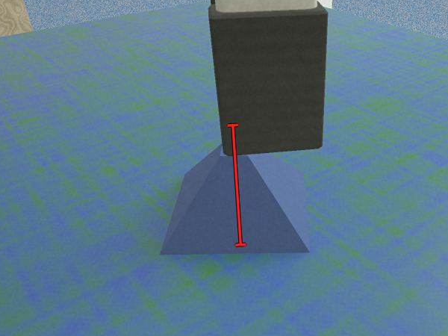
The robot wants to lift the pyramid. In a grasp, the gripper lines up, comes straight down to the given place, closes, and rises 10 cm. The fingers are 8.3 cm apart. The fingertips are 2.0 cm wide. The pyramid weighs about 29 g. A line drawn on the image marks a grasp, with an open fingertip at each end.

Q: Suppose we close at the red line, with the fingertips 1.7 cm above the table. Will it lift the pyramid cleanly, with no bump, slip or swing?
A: No.
